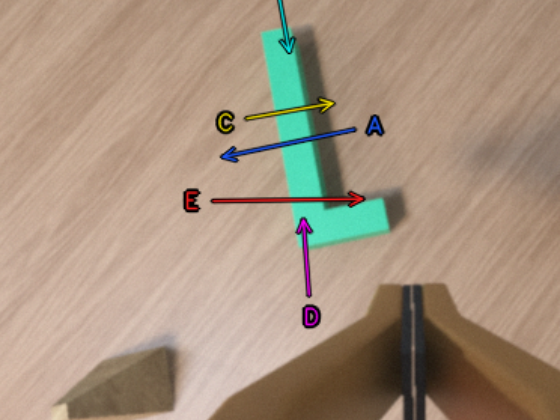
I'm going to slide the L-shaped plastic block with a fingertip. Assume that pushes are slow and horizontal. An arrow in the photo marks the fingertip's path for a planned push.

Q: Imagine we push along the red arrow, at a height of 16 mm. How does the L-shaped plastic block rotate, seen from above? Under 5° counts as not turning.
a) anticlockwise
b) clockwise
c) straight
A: a
